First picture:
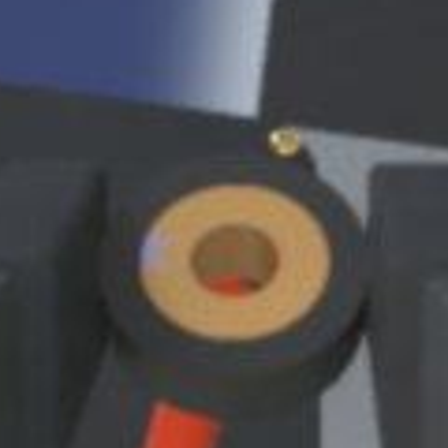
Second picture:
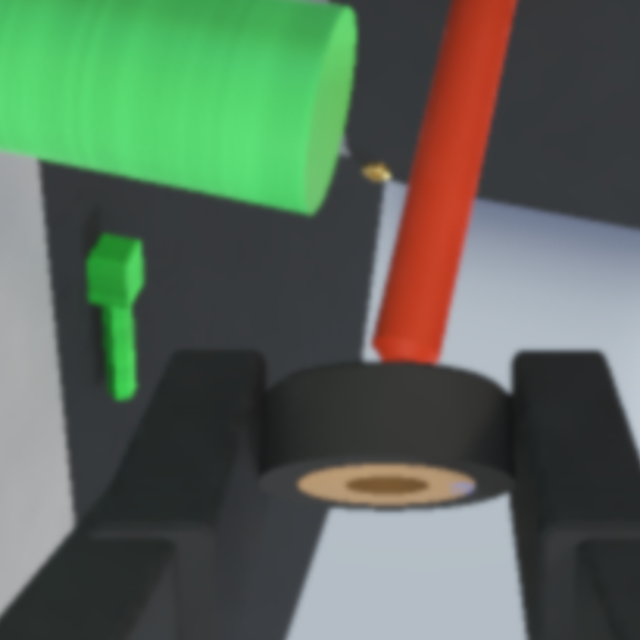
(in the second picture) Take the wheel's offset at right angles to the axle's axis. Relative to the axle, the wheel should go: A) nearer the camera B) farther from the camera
B
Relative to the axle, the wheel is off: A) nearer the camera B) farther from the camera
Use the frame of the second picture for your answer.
A
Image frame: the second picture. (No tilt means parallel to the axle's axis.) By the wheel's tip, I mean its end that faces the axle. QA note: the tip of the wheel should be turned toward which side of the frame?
Right
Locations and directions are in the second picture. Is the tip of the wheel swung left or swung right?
It's swung left.
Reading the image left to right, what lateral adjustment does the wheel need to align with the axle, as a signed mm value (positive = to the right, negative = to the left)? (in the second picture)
+0.8 mm
